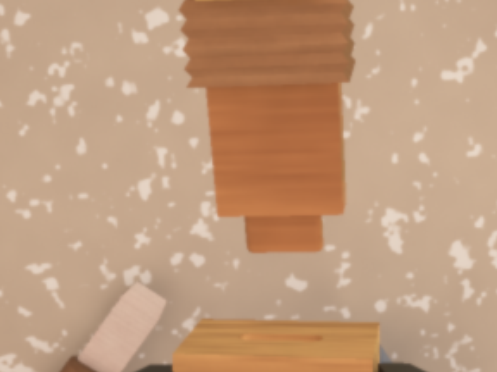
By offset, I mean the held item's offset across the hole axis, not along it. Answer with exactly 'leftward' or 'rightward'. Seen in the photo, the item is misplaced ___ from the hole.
rightward

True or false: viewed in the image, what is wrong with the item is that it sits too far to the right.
True

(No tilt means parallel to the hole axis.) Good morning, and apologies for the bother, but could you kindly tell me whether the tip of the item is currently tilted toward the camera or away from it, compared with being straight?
Away

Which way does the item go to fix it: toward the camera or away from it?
Away from the camera, 2.2 mm.

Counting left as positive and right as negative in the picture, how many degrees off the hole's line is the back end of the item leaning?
3°

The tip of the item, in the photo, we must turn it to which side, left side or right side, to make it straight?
left

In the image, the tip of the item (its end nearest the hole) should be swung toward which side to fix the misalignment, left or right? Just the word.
left
